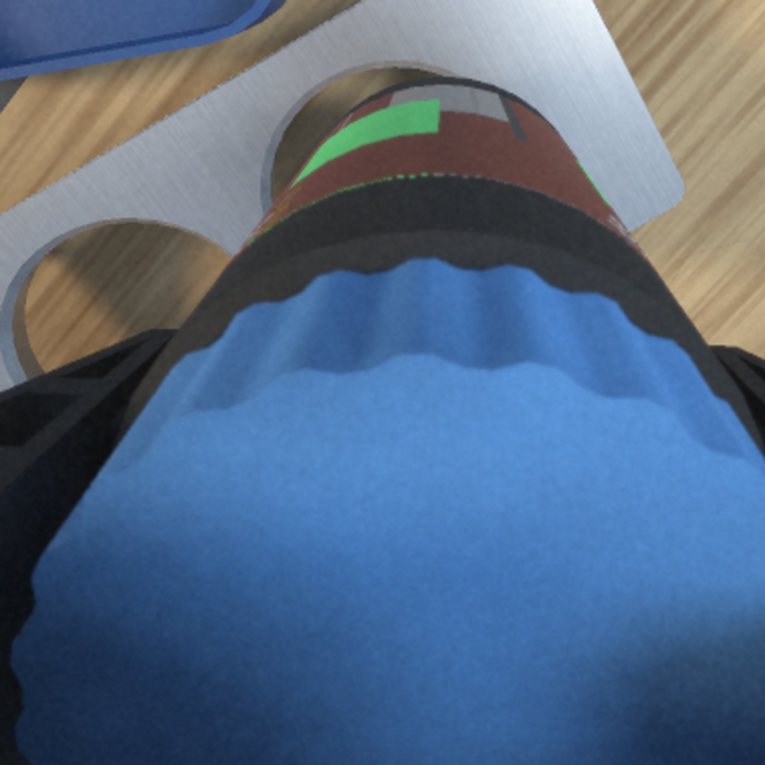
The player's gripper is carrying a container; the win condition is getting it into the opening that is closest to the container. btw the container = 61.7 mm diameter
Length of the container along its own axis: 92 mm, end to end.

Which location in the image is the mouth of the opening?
[396, 191]

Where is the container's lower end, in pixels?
[443, 211]

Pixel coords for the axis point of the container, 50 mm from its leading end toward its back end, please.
[441, 353]

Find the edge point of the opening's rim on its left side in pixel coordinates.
[270, 208]

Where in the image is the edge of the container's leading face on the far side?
[456, 327]

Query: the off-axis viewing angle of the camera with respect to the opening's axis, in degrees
22°

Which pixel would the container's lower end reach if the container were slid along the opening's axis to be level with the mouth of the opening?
[437, 182]

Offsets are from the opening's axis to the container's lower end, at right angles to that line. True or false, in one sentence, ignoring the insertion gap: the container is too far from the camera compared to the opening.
False, it is not too far from the camera.

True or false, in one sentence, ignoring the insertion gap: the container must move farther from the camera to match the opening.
True, it must move farther from the camera.

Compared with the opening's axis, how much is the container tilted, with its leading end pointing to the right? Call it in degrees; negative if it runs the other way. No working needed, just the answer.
5

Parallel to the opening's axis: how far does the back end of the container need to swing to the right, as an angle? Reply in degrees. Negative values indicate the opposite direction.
5

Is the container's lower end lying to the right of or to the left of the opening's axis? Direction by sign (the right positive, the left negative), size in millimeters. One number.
10

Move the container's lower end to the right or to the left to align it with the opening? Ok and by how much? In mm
left, 10 mm

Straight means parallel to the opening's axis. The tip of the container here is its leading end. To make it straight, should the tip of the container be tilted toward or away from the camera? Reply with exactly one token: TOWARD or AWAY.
TOWARD
